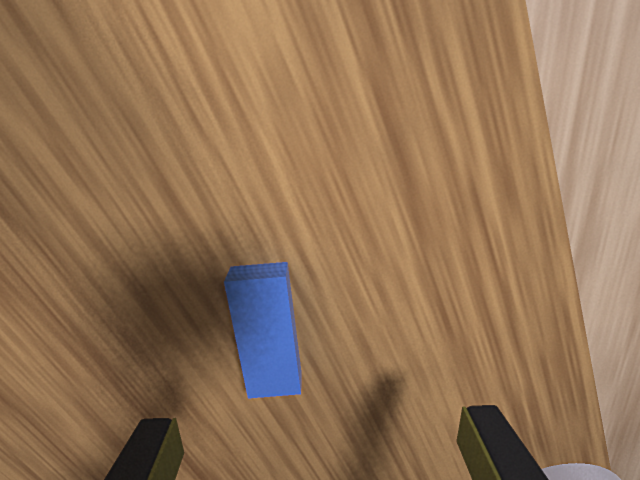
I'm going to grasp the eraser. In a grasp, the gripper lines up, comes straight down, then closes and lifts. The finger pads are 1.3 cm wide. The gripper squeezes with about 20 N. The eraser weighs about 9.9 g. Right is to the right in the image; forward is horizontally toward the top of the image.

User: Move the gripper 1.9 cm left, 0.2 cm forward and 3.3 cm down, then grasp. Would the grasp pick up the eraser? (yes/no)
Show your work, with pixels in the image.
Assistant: Open fingertips: (156, 348) and (372, 340)
Their height above the table: 1.4 cm
Way in: clear.
Between the pads: nothing. They close 0.2 cm short of it.
Answer: no

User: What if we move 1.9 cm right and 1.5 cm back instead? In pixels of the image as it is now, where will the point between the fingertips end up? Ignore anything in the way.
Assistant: (386, 465)

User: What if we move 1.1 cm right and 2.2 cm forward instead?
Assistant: (363, 366)

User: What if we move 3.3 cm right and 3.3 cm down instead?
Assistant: (408, 348)

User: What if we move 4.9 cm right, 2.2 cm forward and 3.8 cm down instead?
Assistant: (458, 289)
